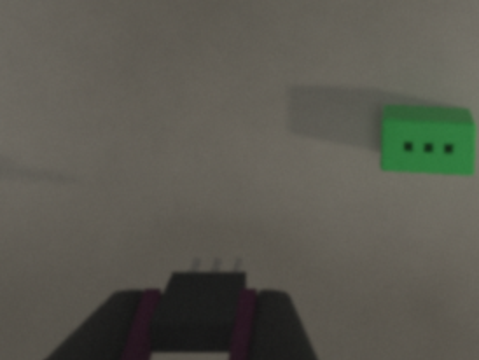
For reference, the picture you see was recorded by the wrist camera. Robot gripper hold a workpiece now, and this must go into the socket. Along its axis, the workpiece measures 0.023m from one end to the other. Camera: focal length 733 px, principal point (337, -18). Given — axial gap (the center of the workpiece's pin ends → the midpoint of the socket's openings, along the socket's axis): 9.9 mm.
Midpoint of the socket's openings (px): (428, 147)
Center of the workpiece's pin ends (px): (218, 260)
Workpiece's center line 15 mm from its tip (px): (201, 308)
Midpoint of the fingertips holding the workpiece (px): (202, 300)
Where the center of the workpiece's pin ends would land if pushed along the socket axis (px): (232, 236)
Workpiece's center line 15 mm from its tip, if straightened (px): (193, 306)
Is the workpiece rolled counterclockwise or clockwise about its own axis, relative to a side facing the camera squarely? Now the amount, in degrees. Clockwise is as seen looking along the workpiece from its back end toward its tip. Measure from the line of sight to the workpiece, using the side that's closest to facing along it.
Counterclockwise, 19°
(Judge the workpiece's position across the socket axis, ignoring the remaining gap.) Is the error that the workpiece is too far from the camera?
Yes
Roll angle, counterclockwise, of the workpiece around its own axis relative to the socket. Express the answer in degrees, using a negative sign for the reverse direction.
1
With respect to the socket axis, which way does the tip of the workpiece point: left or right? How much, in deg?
Left, 5°
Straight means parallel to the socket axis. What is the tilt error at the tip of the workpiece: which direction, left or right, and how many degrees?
Left, 5°
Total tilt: 5°
